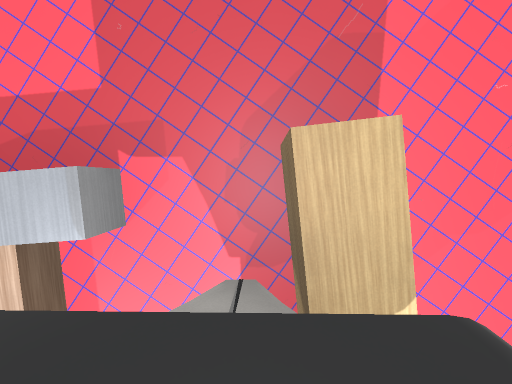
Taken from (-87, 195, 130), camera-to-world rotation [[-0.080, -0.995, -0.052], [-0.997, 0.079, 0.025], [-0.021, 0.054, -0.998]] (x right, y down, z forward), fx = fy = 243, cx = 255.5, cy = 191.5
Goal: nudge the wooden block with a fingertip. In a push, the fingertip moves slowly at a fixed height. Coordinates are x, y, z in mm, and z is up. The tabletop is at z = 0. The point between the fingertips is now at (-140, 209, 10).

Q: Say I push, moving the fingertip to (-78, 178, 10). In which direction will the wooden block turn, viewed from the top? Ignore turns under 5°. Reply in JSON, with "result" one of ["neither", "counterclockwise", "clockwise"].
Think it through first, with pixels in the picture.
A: The push goes from (241, 284) to (294, 156).
In the picture, it goes mostly up.
The center of mass is at (337, 237). Projected to the push's height, it's at (329, 230).
The push's line passes left of the center of mass.
Pushing up, left of the center of mass, turns it clockwise.
Answer: {"result": "clockwise"}

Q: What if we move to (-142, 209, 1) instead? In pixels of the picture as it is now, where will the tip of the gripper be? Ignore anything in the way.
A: (242, 281)
